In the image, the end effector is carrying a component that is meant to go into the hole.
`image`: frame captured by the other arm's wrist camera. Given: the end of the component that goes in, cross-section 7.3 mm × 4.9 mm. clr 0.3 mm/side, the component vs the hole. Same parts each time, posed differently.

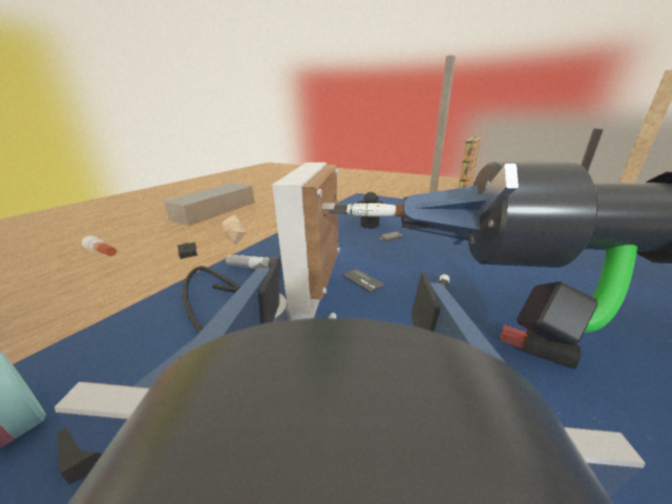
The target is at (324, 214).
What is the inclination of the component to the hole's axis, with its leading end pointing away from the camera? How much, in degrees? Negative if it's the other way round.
0
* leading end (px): (322, 208)
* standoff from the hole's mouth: 0.1 mm

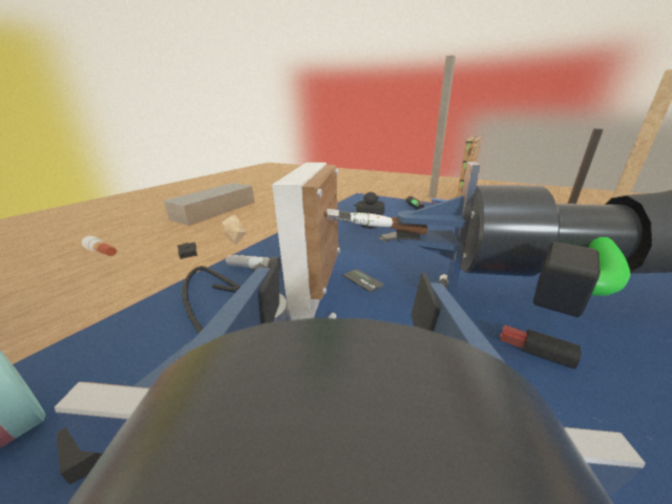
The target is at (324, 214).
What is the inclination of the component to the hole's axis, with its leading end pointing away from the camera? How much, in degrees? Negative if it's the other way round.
-19
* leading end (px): (326, 213)
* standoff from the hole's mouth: 1.4 mm

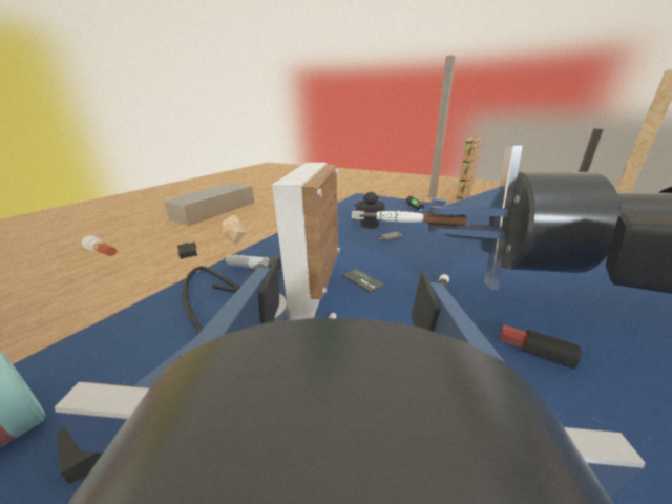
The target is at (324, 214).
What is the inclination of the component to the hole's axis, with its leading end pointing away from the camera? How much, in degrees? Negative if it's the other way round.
-4
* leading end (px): (352, 214)
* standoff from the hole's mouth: 21.7 mm

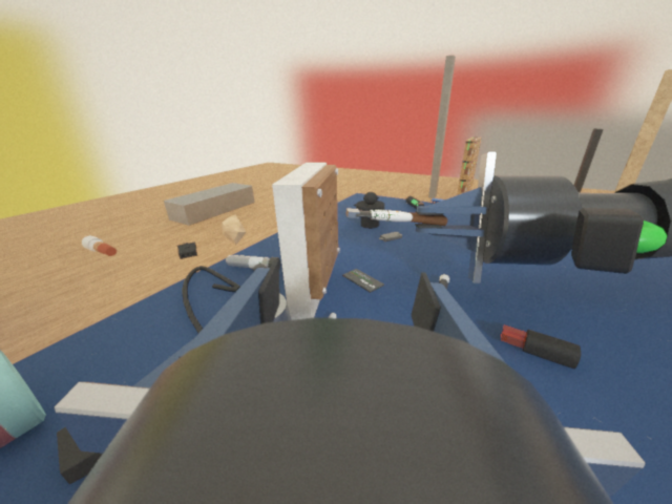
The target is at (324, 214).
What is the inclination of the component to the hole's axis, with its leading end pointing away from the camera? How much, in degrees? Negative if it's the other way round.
-21
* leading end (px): (347, 212)
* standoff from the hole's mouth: 17.7 mm
